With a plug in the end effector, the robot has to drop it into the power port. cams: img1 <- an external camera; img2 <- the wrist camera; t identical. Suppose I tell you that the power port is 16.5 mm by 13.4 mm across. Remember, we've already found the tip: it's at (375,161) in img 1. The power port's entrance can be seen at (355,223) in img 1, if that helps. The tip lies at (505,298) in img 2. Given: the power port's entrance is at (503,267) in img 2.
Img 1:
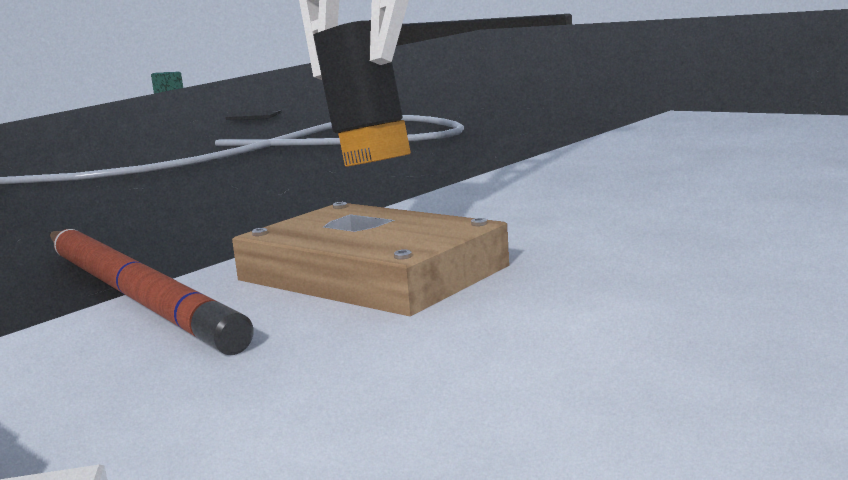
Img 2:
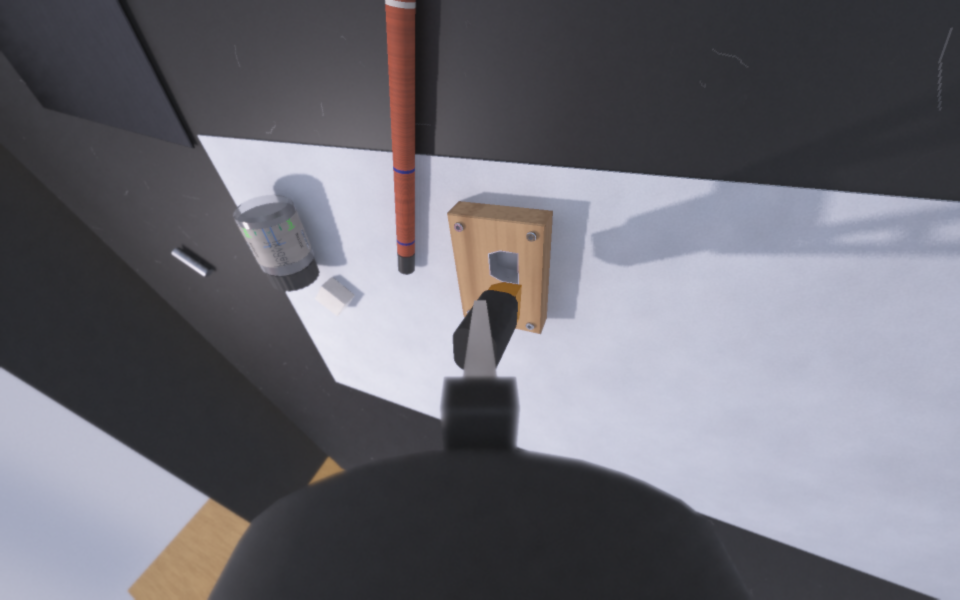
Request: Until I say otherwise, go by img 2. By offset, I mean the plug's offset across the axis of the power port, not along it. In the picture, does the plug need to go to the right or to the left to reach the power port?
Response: It needs to go to the left.

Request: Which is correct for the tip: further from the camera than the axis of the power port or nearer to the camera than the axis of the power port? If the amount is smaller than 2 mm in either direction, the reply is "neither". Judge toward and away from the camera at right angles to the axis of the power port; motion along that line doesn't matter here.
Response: neither

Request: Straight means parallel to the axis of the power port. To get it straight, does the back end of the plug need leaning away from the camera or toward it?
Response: Away from the camera

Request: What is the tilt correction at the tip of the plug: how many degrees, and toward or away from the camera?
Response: 11° toward the camera
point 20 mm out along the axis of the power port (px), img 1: (348,153)
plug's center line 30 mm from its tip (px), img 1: (353,54)
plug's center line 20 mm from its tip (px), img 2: (490,324)
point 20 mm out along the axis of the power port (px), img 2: (487,294)
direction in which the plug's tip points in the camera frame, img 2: [0.34, -0.48, 0.81]
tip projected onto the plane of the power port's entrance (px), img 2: (518,275)
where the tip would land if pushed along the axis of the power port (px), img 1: (380,218)

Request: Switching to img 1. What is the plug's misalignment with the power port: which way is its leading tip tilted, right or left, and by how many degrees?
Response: Right, 6 degrees

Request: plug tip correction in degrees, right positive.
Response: -6
